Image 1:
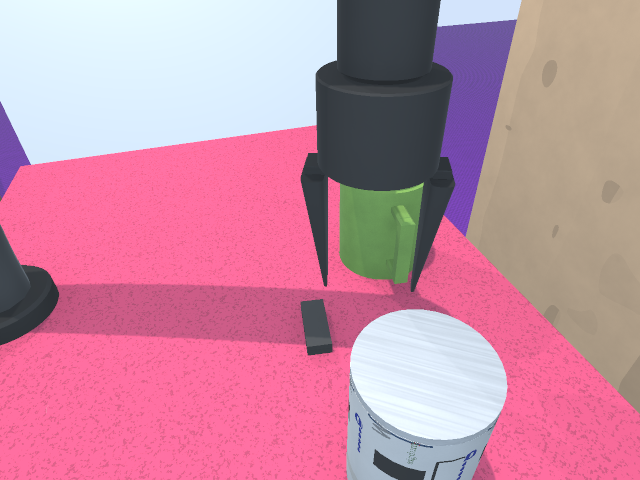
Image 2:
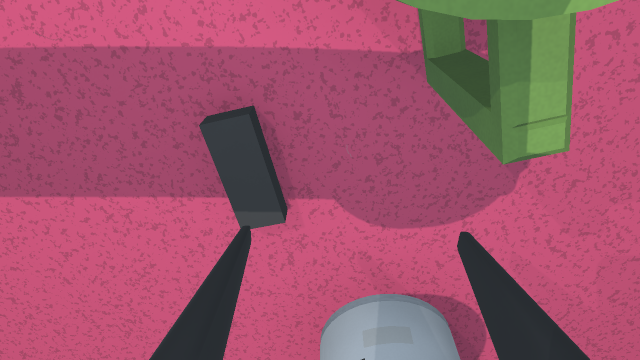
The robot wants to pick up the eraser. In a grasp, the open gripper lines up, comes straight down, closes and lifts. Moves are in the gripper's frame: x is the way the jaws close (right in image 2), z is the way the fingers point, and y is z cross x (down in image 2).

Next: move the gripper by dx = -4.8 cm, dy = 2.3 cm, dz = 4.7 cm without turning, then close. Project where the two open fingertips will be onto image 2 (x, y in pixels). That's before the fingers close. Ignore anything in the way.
[168, 210] and [311, 214]

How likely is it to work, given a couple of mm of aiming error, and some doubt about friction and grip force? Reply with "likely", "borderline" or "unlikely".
likely
